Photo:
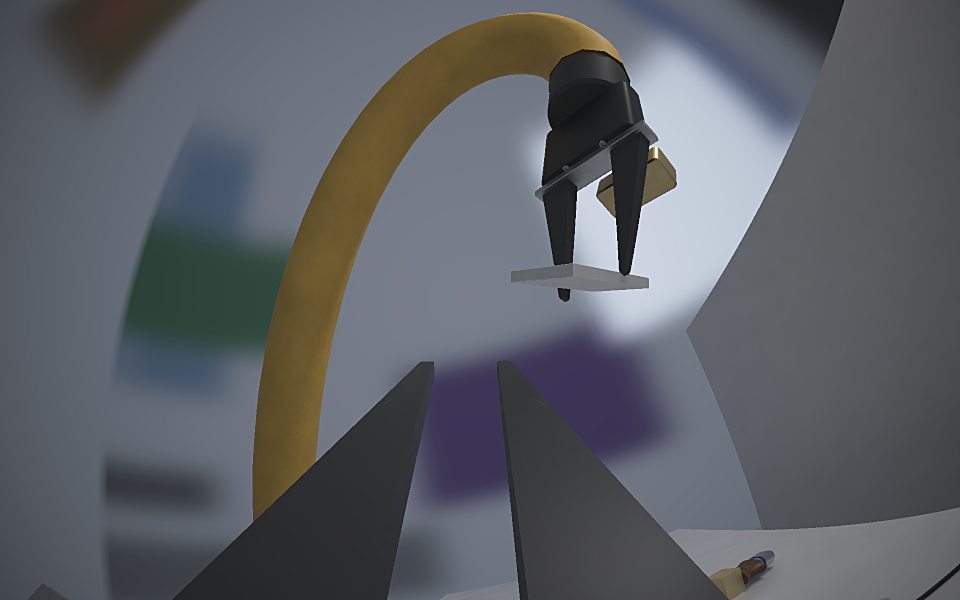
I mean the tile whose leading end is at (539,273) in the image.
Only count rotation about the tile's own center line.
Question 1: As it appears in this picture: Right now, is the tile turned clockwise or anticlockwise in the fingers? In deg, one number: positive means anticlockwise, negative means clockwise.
-17

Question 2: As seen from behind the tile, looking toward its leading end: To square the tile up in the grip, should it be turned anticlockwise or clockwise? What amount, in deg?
clockwise, 17°

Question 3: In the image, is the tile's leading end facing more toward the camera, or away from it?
toward

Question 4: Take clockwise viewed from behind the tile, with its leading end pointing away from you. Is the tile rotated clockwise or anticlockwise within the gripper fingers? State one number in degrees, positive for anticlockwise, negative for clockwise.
17
